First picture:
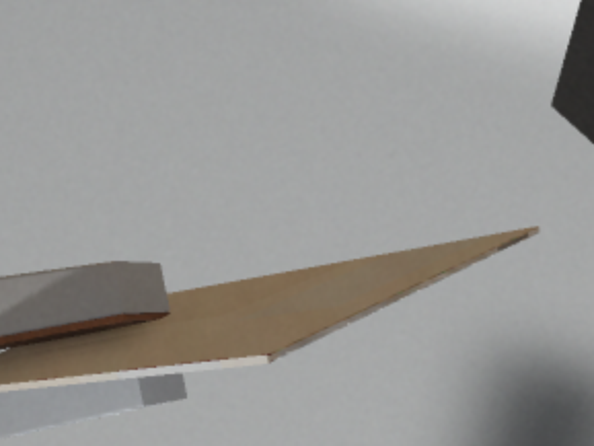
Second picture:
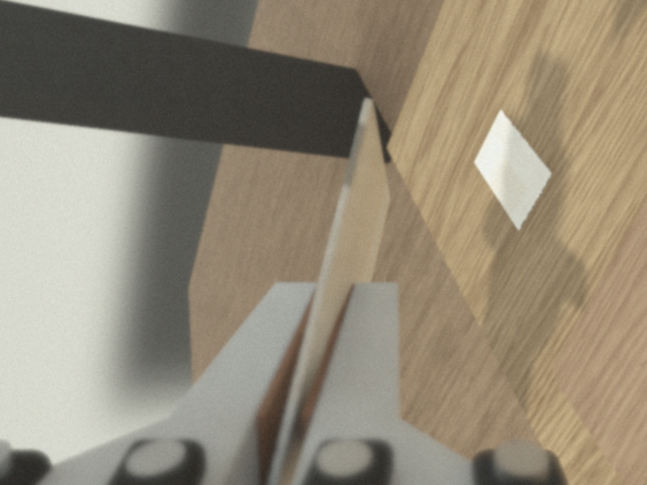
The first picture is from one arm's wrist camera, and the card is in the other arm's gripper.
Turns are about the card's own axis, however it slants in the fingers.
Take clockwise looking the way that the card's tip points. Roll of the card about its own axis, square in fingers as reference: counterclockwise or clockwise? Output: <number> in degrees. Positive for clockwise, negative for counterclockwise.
12
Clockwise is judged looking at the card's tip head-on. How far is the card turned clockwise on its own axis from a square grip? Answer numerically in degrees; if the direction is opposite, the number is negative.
-12
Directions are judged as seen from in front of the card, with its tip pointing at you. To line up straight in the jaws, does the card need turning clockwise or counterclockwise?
Clockwise
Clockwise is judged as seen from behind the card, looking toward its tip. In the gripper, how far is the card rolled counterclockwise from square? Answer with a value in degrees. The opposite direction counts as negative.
-12
